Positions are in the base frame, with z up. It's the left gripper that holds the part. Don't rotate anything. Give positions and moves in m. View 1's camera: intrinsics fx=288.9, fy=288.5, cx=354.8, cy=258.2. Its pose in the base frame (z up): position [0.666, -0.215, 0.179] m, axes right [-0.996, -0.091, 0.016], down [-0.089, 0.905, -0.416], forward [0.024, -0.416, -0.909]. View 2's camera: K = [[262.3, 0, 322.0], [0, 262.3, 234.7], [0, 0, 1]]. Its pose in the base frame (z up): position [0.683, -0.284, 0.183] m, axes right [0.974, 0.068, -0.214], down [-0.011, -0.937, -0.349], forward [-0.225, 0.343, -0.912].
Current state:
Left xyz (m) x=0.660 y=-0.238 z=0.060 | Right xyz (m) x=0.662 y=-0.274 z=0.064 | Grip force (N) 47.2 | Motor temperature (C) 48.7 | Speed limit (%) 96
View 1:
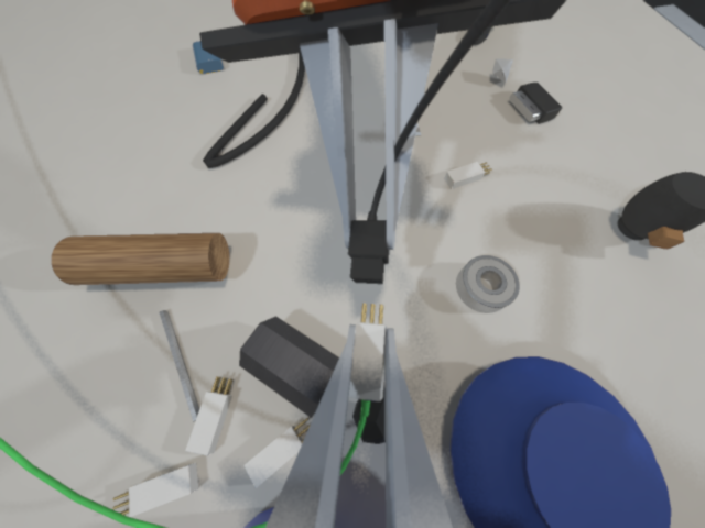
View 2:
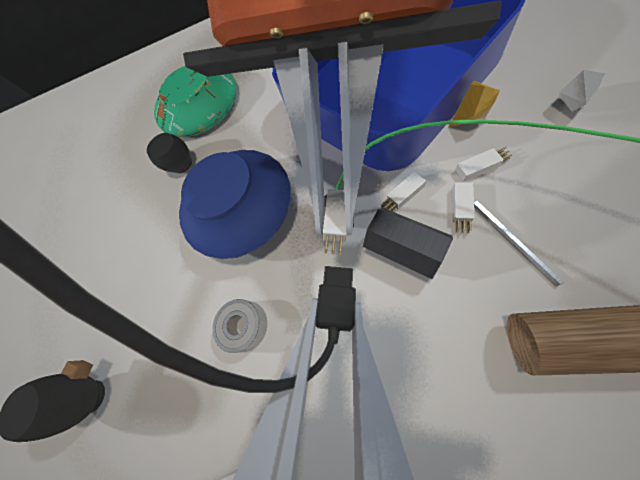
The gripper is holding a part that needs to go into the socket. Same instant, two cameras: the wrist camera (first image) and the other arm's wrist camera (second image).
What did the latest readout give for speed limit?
96%
